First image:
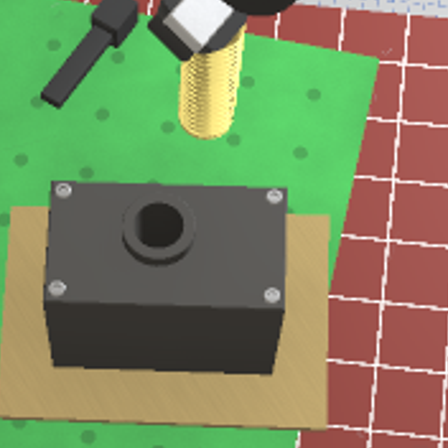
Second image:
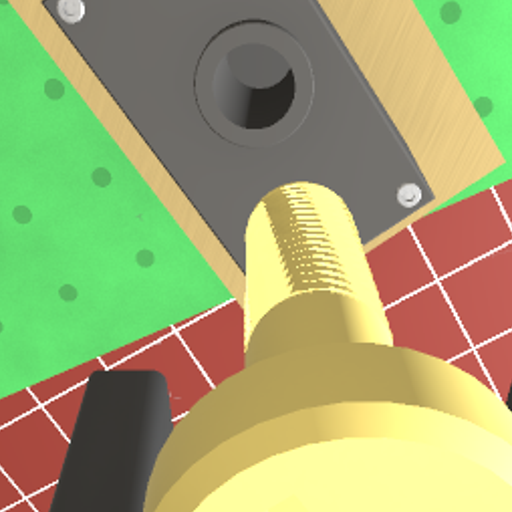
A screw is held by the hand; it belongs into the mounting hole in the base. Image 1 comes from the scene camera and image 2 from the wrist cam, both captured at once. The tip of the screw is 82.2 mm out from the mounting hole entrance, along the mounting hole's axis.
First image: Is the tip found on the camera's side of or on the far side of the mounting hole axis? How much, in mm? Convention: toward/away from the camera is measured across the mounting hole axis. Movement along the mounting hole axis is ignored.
1 mm to the far side
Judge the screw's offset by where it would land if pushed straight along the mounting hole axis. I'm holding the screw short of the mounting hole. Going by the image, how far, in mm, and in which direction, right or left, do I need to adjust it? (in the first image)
16 mm, left
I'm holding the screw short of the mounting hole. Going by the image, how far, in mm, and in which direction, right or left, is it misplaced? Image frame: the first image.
16 mm, right
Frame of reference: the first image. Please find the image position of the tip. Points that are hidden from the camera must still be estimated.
(205, 116)
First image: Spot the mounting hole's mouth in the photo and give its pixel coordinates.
(158, 225)
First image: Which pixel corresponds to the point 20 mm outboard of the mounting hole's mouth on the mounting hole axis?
(158, 201)
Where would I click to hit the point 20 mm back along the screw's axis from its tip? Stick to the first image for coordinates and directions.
(208, 84)
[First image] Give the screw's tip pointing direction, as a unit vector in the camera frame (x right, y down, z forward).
[0.02, 0.31, 0.95]
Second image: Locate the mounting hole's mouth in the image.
(254, 87)
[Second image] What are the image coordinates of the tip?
(300, 234)
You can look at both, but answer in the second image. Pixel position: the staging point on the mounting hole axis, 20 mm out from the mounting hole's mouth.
(251, 101)
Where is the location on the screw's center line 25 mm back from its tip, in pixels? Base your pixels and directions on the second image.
(307, 282)
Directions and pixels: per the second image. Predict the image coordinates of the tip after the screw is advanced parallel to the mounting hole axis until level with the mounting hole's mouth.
(295, 139)
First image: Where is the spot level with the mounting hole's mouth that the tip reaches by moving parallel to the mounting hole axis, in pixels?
(199, 223)
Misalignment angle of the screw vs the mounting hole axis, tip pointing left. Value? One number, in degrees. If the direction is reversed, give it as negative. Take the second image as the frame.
2
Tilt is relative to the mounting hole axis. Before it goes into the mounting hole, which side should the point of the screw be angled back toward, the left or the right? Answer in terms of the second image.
It should be angled back toward the right.
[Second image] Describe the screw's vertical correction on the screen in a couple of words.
Move it up
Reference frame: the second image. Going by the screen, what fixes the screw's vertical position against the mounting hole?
Bring it higher
